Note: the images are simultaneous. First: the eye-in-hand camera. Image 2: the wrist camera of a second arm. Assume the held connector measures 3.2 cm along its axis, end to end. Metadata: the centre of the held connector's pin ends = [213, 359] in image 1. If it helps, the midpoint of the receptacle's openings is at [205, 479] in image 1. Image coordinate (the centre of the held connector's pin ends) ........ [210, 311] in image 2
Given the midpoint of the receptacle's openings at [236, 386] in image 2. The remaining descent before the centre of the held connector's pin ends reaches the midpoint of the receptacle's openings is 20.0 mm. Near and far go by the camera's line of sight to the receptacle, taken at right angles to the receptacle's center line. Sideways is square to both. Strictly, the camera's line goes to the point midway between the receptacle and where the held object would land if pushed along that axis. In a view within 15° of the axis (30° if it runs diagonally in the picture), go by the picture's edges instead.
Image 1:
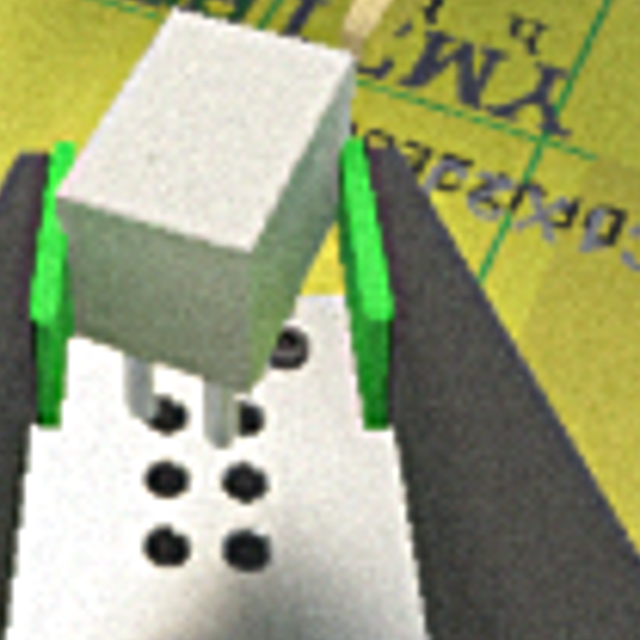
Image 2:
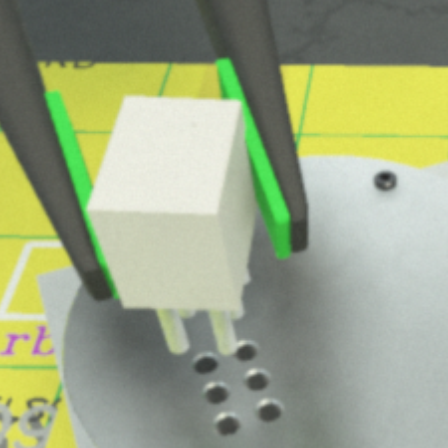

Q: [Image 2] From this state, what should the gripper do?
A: Swing the held connector's upper end 3 degrees to the left, pivoting on its bottom. Turn it 23 degrees anticlockwise, as seen from its upper end. Then slide it straight in.
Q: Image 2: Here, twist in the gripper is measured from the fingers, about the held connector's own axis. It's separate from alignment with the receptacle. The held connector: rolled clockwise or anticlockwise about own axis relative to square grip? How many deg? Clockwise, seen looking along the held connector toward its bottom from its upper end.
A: 23 degrees clockwise
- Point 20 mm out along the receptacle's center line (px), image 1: [213, 358]
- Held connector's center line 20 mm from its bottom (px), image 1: [210, 215]
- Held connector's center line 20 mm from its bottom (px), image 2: [185, 217]
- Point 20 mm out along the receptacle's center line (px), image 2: [210, 312]
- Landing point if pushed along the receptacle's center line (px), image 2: [236, 386]
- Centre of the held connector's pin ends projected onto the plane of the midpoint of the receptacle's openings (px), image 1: [205, 480]
